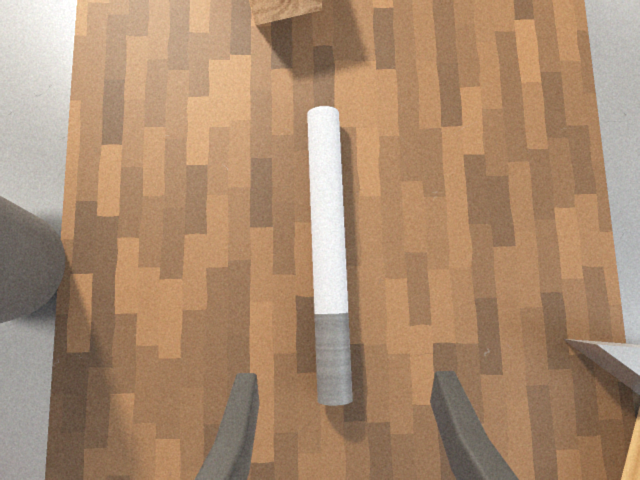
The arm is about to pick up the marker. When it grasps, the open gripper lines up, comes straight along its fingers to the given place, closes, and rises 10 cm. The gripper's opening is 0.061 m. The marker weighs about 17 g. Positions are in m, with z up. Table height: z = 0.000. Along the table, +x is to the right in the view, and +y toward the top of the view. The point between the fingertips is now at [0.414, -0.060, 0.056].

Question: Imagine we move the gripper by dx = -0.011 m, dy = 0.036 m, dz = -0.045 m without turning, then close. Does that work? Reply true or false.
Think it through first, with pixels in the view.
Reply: Open fingertips: [250, 287] and [380, 286]
Their height above the table: 0.011 m
Way in: clear.
The fingers overlap it by 0.012 m from their tips.
Width at the pads: 0.015 m
Once gripped, the pads press on it head-on.
Weight: about 17 g
Center of mass: [328, 250]
The pads can hold that.
Answer: true

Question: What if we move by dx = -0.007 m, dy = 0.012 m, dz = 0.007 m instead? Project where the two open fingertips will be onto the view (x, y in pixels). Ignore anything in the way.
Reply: [233, 358] and [415, 356]

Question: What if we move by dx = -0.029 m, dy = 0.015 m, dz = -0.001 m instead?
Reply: [177, 346] and [348, 344]

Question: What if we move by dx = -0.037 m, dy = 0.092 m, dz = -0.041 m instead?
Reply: [196, 170] and [323, 169]

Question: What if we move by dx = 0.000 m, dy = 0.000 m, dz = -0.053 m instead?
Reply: [273, 365] and [401, 363]

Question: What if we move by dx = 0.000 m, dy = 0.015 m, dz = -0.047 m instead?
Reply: [272, 333] and [403, 332]

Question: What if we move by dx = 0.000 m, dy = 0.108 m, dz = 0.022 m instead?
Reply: [255, 67] and [438, 66]
